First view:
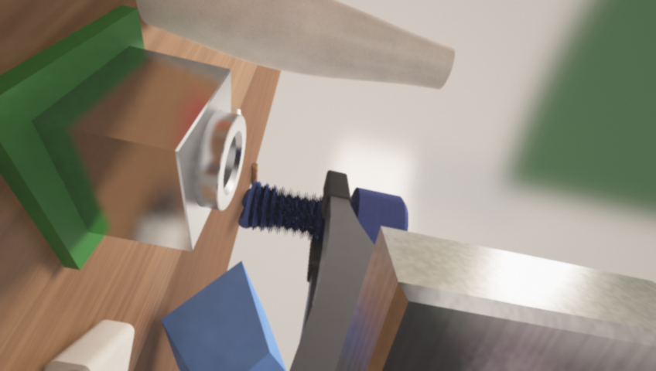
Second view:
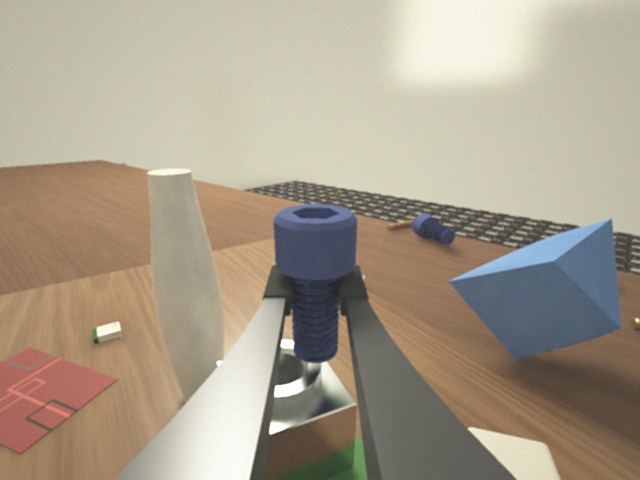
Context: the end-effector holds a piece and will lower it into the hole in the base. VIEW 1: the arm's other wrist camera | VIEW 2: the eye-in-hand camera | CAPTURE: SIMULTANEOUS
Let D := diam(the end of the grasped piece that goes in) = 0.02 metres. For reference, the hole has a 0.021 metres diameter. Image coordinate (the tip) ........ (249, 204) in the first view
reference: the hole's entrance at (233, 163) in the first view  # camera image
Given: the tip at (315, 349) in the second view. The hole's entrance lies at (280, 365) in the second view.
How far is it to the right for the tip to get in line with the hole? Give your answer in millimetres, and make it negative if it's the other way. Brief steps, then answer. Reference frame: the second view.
Tip at (315, 349), hole at (280, 365)
Gap along the axis ≈ 8.3 mm
Pushed straight in, it lands at (315, 365)
Its miss has a component of 35.3 px to the right
Scale that way ≈ 2.28 px/mm
Offset = 35.3 / 2.28 = 15.5 mm
So: -15.5

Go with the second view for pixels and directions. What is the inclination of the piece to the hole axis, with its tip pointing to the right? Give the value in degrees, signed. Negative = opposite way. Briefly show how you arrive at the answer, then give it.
Tip at (315, 349)
50 mm back along its center line: (315, 239)
If it were straight, that would be at (315, 239)
The difference has a component of 0.0 px to the left
At about 2.64 px/mm, that's 0.0 / 2.64 = 0.0 mm
Its rear end leans asin(0.0 / 50) = 0° that way
So: 0
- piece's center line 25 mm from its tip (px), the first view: (311, 216)
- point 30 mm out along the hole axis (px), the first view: (311, 179)
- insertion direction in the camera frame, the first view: [-0.98, -0.20, -0.08]
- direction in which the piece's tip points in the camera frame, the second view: [0.00, 0.93, 0.36]
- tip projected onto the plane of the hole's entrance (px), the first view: (228, 200)

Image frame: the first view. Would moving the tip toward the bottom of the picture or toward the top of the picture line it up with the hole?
up

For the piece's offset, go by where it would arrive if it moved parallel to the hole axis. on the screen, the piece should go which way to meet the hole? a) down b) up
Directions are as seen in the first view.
b

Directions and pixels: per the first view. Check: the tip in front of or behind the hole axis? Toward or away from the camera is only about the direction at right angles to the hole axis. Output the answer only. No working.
behind

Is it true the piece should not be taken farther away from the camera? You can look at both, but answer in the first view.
Yes
